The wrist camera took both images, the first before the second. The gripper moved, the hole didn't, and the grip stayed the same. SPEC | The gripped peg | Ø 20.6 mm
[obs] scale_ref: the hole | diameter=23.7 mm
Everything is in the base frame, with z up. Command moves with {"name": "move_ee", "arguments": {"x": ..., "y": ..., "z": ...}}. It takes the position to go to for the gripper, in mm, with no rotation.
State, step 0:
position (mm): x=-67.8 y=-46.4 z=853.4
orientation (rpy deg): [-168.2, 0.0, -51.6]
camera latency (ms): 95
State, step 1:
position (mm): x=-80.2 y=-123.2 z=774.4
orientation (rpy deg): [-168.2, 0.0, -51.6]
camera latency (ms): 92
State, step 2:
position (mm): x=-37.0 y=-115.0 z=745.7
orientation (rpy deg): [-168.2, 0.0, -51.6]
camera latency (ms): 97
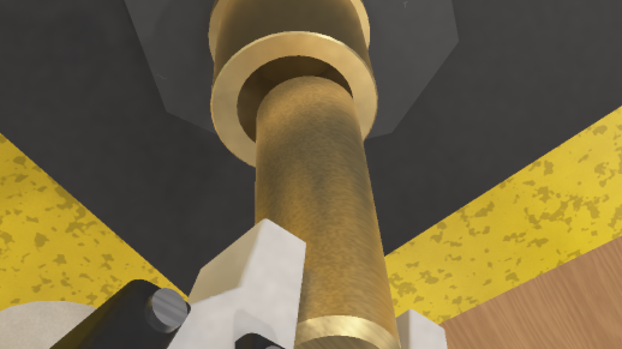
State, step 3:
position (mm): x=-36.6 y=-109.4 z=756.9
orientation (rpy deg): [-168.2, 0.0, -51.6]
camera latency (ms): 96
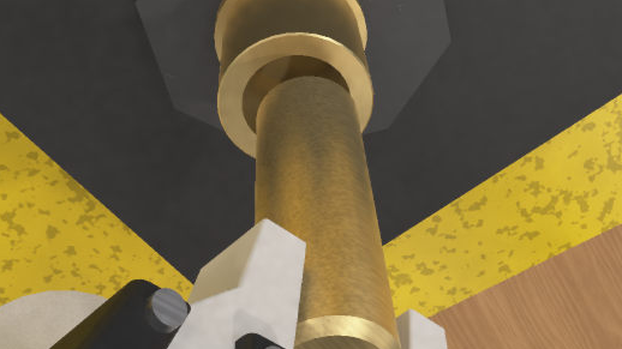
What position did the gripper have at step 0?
x=-67.8 y=-46.4 z=853.4
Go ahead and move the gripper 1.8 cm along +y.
{"name": "move_ee", "arguments": {"x": -36.6, "y": -91.4, "z": 756.9}}
